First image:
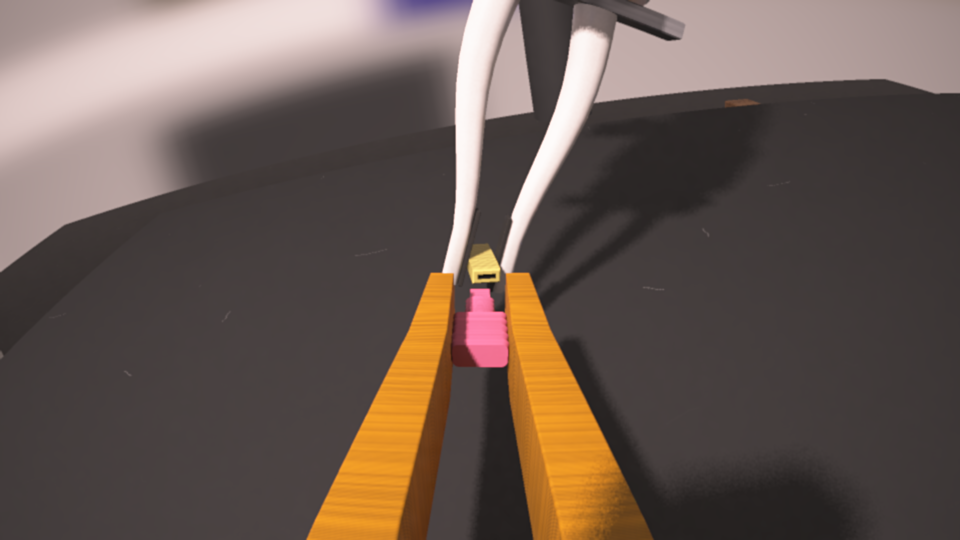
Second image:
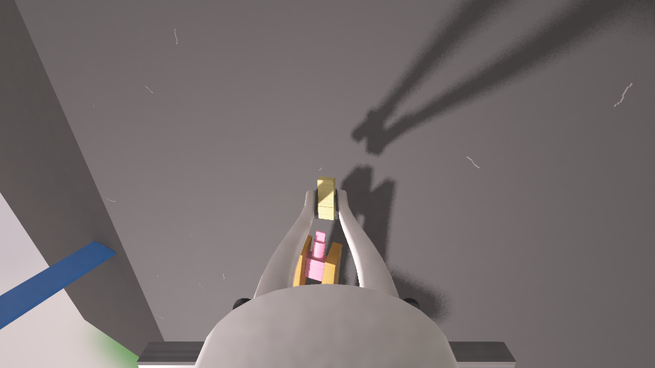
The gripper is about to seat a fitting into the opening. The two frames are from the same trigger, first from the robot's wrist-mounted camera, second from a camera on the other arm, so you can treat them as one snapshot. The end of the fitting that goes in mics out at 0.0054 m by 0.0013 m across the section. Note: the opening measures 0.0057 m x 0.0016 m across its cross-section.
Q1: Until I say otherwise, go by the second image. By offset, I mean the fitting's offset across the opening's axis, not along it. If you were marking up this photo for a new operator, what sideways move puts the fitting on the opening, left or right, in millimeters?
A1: Right, 3.4 mm
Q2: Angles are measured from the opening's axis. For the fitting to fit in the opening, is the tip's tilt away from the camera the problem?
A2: No
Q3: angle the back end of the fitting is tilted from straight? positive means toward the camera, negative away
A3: -2.8°
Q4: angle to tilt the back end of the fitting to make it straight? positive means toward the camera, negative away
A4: +2.8°
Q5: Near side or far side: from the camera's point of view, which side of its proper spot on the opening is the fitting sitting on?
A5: Far side
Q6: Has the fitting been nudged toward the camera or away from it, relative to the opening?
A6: Away from it
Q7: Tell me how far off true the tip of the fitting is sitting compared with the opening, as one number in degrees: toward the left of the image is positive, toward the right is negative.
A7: -7.8°
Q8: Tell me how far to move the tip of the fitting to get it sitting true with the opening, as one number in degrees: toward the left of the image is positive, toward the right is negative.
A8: 7.8°
